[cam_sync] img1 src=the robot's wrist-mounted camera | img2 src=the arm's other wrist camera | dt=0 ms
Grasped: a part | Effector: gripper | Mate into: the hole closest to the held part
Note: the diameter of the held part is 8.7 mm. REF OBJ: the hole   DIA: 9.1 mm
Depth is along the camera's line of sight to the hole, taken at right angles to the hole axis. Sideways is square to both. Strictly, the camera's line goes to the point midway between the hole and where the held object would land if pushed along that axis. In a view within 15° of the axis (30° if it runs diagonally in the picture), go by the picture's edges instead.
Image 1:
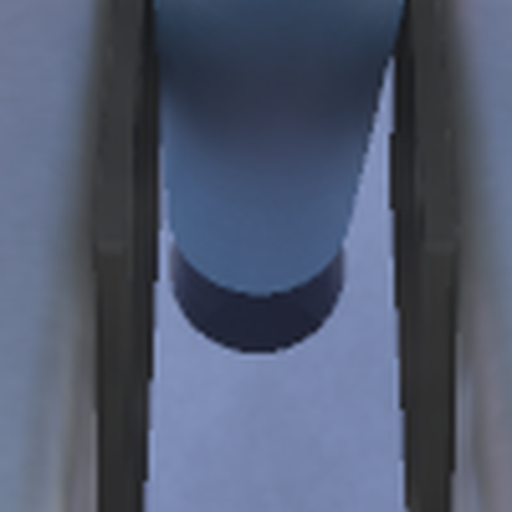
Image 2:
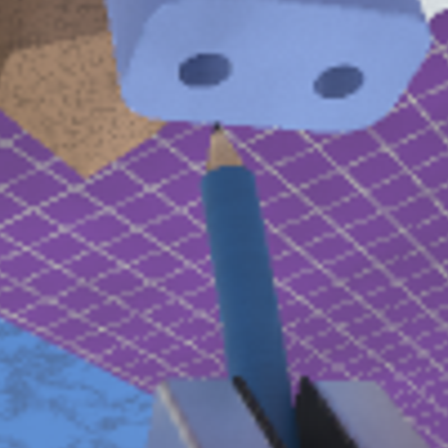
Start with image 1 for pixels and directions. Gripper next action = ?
It's lined up and straight, so slide it straight in.
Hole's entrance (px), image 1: [257, 265]
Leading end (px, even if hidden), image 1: [256, 232]
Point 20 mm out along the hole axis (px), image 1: [255, 197]
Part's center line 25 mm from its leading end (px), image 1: [263, 154]
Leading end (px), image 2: [216, 123]
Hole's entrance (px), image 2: [205, 70]
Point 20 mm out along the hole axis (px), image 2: [225, 174]
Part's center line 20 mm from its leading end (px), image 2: [236, 231]
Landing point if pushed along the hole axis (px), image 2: [205, 70]
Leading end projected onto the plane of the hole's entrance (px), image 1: [257, 267]
